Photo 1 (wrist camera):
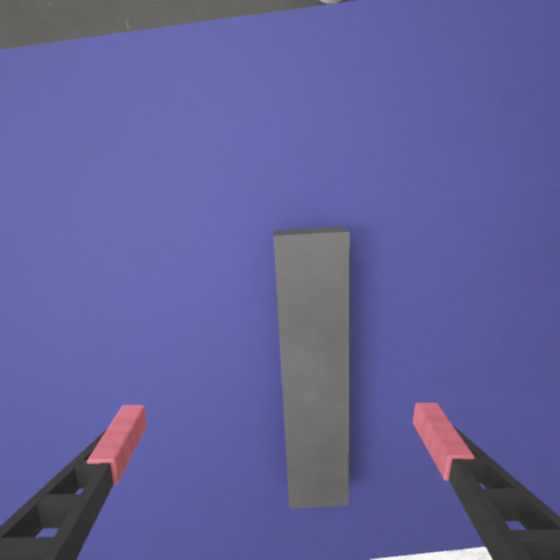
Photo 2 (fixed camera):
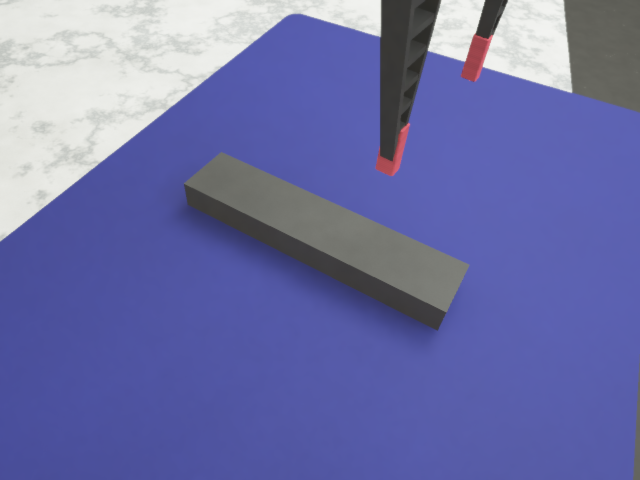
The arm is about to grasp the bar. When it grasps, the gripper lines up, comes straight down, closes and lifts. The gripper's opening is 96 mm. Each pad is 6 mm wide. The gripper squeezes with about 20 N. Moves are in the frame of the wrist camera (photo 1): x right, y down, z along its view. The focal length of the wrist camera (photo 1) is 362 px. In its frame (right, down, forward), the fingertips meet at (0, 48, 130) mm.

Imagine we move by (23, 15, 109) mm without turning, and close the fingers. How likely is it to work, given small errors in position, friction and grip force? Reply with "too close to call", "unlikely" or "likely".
likely

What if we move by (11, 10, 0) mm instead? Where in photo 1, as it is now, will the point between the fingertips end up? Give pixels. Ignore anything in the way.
(310, 442)

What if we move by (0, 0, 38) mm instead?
(280, 384)

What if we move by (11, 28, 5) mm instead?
(309, 484)

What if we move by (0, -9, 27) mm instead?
(280, 370)

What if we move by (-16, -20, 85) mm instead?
(252, 328)

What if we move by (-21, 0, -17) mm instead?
(212, 434)

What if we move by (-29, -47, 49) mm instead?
(221, 283)
